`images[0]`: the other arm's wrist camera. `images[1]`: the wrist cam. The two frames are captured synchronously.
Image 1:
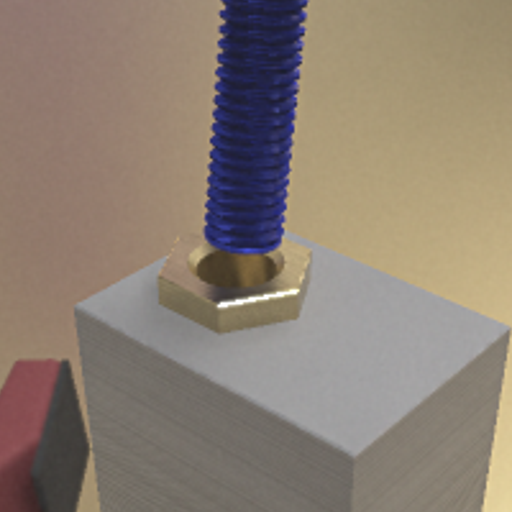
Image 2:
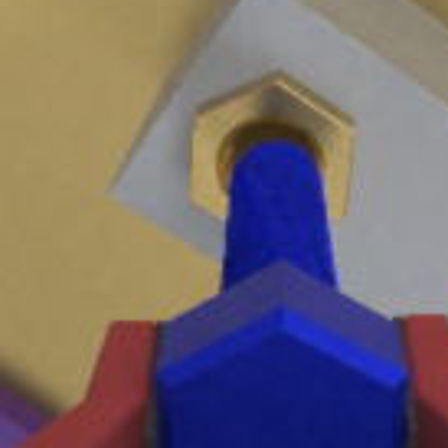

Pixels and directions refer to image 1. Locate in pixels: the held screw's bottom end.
(242, 239)
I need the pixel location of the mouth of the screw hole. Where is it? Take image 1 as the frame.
(236, 261)
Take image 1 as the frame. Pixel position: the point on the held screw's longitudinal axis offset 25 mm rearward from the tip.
(251, 141)
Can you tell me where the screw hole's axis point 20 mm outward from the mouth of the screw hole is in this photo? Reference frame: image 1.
(234, 190)
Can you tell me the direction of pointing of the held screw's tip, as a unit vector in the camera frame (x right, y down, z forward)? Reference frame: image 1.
[-0.12, 0.85, 0.50]
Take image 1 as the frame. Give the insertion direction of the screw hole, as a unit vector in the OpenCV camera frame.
[-0.03, 0.79, 0.61]
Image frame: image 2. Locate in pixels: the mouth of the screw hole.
(270, 167)
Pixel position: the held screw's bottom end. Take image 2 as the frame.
(276, 184)
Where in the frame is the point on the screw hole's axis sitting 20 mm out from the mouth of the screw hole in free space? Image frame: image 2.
(262, 207)
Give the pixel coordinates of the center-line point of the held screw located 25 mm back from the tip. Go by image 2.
(277, 223)
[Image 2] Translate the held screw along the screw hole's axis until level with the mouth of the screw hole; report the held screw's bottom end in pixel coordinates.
(278, 171)
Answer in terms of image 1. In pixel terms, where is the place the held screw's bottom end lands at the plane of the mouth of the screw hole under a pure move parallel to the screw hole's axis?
(243, 264)
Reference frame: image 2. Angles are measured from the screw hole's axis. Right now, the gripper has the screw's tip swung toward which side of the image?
Left
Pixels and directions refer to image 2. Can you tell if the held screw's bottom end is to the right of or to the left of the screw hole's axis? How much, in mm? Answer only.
2 mm right
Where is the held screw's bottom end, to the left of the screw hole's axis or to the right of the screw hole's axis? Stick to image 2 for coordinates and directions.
Right
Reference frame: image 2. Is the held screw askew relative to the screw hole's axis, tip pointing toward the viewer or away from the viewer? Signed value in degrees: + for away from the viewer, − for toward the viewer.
8
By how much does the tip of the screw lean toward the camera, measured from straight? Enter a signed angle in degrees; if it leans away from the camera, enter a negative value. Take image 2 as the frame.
-8°
